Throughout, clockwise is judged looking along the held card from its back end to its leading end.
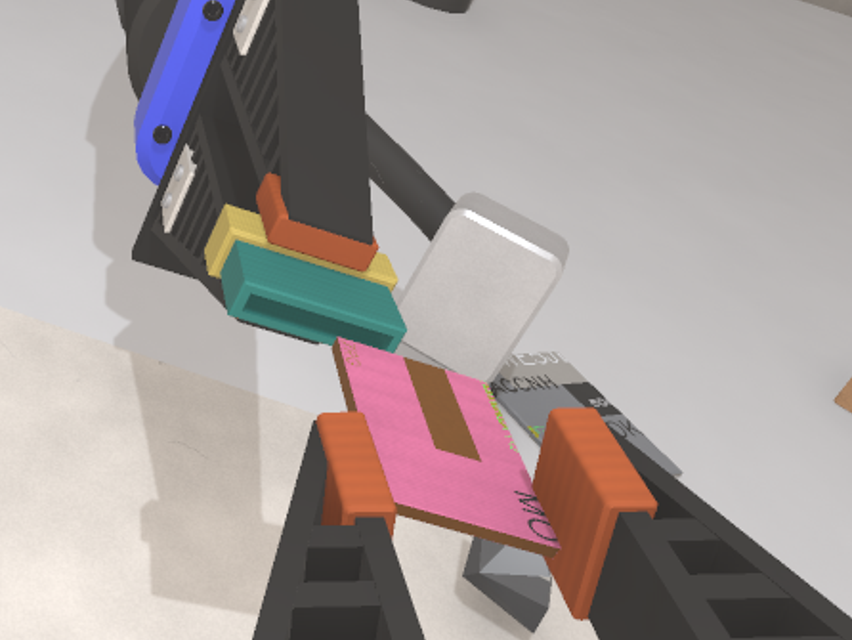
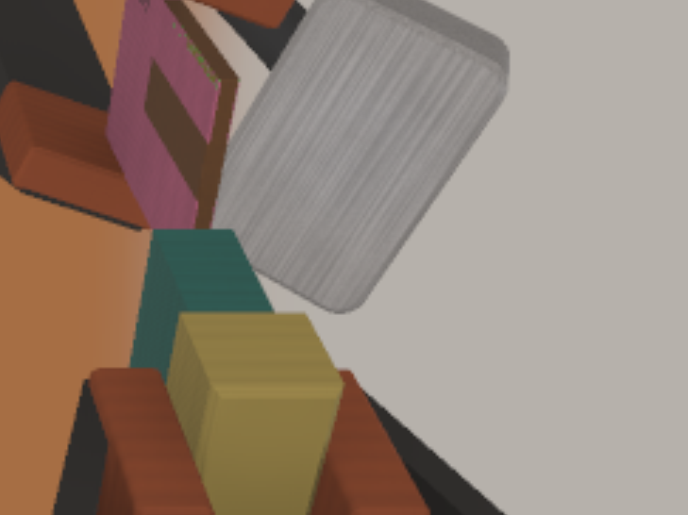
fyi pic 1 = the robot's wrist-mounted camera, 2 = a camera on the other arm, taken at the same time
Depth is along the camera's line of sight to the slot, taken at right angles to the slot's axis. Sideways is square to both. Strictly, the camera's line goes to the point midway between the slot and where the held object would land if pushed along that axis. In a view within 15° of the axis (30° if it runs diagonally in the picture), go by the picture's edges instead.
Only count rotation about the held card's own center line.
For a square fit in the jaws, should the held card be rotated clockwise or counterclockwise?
Counterclockwise

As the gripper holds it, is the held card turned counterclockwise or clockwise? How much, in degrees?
20° clockwise
